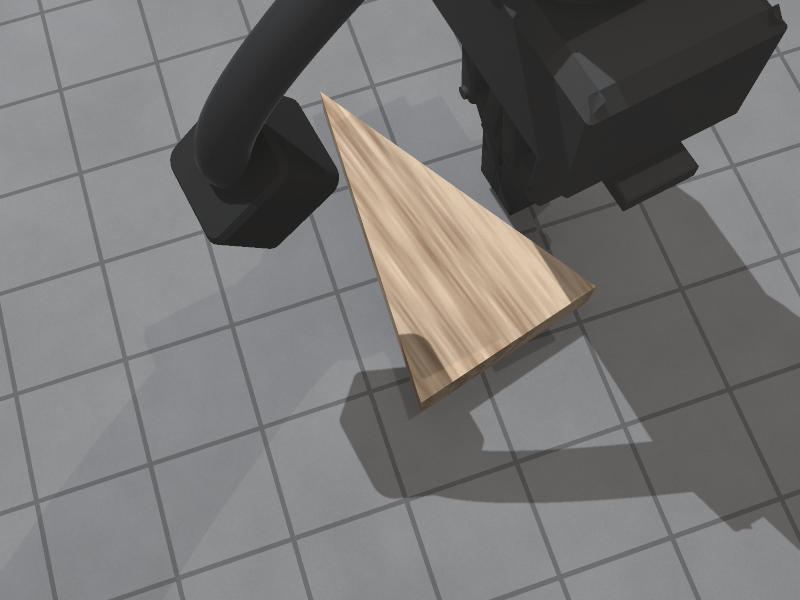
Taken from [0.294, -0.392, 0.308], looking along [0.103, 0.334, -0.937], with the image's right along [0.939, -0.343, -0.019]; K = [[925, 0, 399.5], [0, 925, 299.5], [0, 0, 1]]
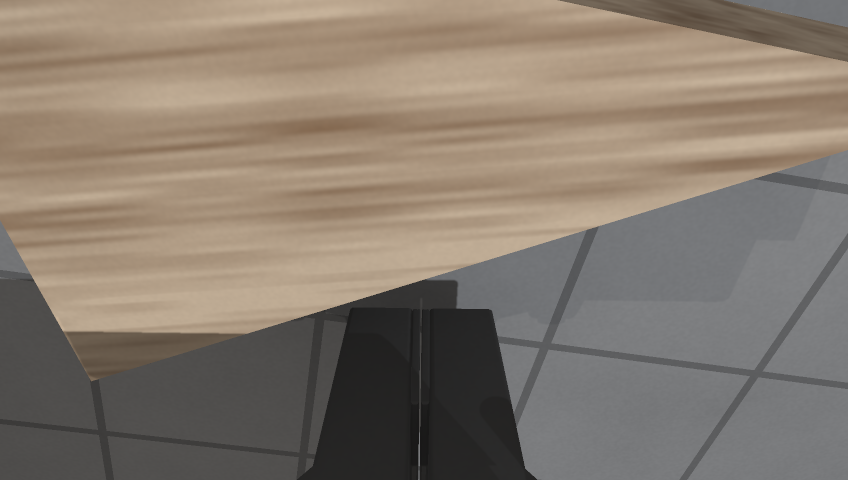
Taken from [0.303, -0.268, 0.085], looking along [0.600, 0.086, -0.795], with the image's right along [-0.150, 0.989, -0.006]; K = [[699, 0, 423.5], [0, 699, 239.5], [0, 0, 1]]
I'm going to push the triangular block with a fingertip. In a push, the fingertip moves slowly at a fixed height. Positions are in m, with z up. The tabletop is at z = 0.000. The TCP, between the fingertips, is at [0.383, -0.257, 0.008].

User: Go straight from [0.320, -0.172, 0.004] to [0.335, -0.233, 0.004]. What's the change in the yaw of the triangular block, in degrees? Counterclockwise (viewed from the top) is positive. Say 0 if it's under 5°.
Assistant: 0
